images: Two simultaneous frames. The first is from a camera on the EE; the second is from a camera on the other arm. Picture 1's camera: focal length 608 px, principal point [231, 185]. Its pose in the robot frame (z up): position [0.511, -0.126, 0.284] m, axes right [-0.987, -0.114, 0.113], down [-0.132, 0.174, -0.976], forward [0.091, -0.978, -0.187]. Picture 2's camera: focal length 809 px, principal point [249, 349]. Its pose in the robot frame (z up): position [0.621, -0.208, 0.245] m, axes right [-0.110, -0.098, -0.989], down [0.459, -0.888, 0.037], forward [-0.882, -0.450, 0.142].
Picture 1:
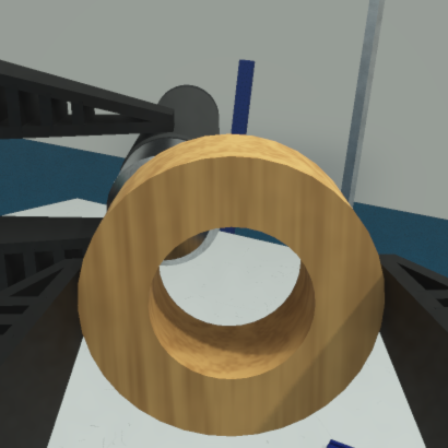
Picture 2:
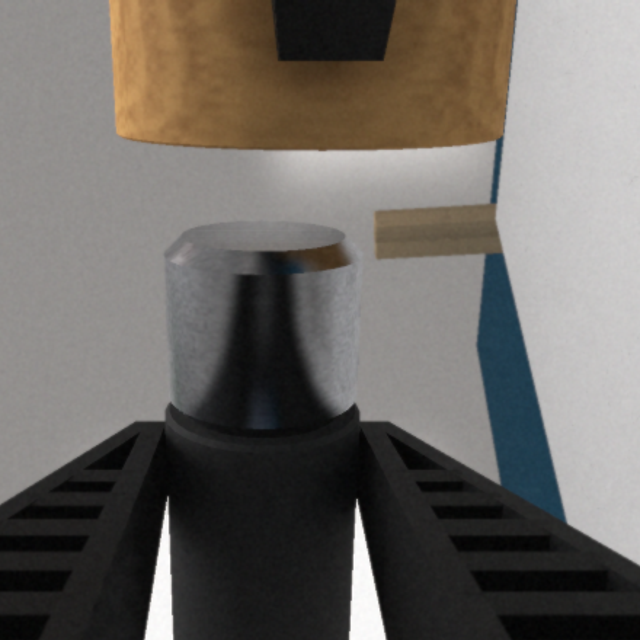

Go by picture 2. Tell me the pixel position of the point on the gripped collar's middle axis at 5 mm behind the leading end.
[307, 90]
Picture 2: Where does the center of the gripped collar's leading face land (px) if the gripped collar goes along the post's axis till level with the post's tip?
[305, 216]
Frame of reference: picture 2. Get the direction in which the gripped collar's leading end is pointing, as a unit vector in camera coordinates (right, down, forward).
[0.00, 0.94, 0.33]
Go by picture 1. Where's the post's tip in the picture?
[163, 215]
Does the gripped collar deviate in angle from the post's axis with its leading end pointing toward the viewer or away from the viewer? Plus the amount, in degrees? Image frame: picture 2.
0.6° away
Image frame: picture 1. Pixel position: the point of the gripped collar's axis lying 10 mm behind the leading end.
[230, 285]
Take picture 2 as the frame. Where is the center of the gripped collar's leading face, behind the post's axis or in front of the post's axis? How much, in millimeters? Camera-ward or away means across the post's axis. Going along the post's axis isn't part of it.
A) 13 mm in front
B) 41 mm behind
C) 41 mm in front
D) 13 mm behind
D
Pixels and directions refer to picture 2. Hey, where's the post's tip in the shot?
[263, 234]
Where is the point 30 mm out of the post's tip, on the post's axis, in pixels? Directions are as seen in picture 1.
[148, 280]
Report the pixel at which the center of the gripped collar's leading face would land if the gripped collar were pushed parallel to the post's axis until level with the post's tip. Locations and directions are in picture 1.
[228, 241]
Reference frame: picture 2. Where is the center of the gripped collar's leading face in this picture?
[306, 133]
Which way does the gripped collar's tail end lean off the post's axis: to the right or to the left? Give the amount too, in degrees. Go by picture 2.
0.0°
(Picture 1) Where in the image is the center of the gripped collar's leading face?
[229, 261]
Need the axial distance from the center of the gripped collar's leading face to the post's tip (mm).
10
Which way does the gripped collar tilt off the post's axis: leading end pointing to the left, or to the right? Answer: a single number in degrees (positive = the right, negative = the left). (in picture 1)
0.6
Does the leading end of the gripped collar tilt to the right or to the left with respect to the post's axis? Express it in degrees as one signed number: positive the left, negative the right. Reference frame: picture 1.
-0.6
